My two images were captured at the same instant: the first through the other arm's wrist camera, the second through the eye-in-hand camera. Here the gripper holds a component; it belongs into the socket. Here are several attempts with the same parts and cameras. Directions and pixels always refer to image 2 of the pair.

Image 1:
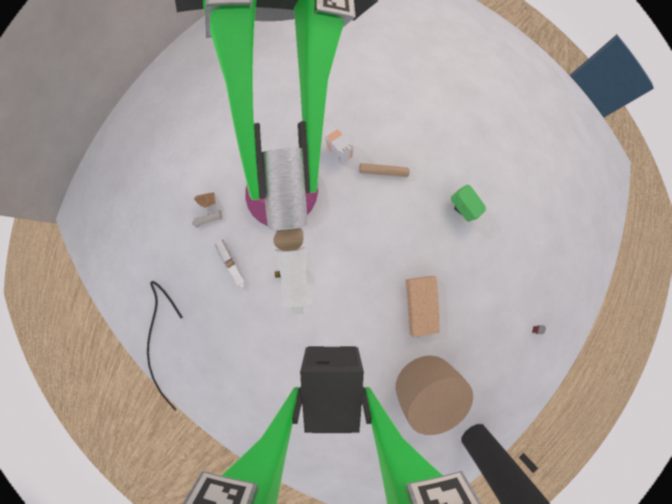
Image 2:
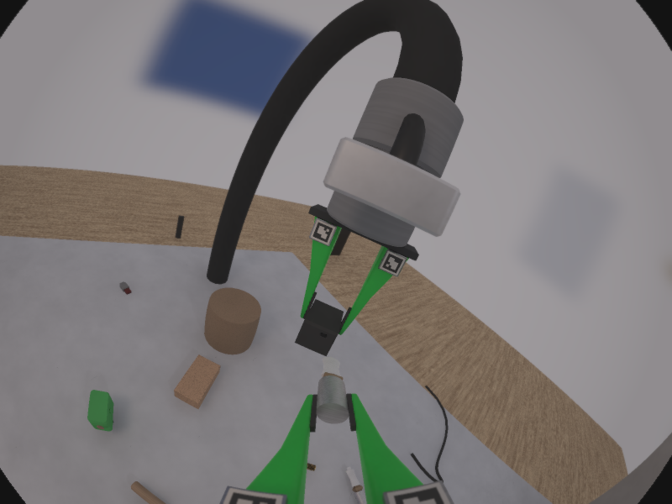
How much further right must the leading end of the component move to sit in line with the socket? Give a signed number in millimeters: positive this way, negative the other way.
-11.3
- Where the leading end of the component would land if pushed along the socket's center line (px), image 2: [335, 340]
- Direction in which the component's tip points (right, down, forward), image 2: [-0.01, 0.03, 1.00]

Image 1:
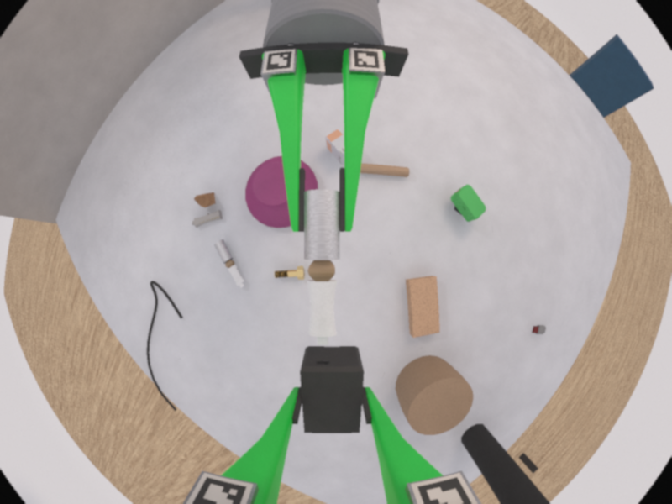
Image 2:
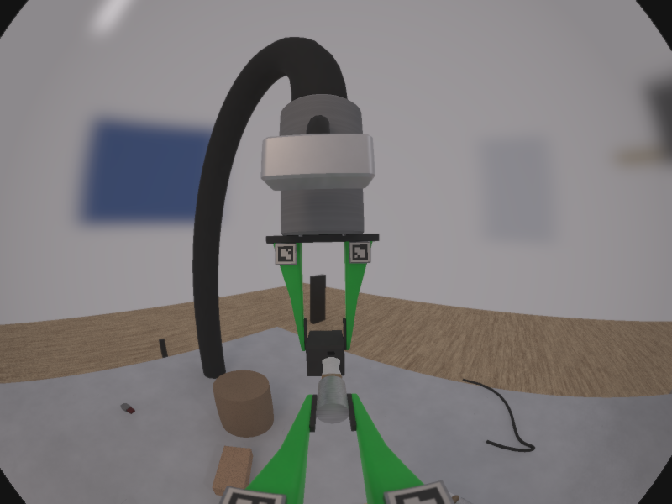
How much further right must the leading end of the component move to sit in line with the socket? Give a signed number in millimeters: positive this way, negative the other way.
0.0
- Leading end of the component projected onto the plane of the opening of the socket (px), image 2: [330, 353]
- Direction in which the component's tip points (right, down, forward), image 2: [-0.01, 0.03, 1.00]

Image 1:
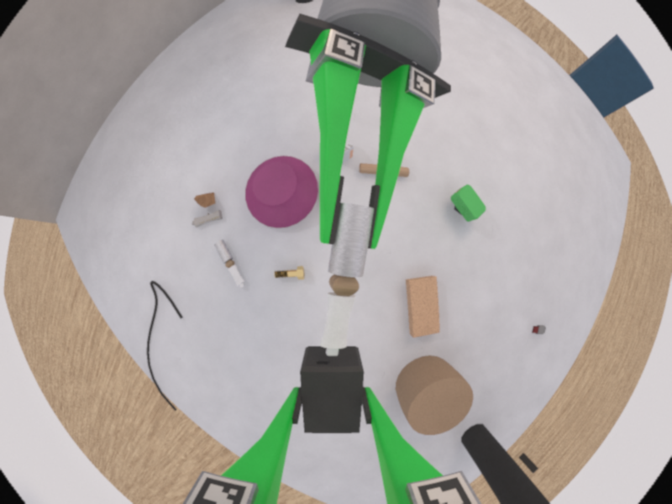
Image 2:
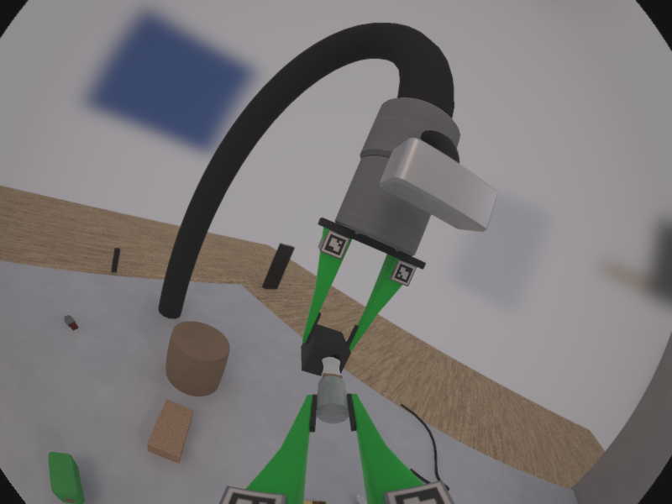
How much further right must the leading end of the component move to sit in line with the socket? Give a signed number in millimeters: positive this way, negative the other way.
3.7
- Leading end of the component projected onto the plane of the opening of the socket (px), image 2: [330, 355]
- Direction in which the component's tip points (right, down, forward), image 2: [-0.01, 0.03, 1.00]
